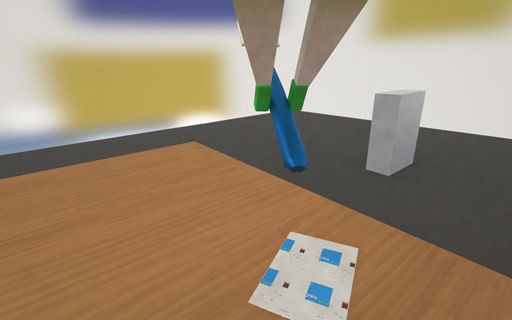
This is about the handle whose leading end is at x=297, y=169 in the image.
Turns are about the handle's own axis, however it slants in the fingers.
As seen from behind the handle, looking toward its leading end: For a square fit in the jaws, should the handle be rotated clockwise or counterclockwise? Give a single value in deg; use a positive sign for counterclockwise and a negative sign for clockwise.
0
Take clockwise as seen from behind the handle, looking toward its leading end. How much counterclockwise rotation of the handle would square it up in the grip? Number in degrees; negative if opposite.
0
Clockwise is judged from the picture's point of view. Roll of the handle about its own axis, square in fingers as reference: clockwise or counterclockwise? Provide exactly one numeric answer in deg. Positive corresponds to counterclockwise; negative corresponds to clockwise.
0
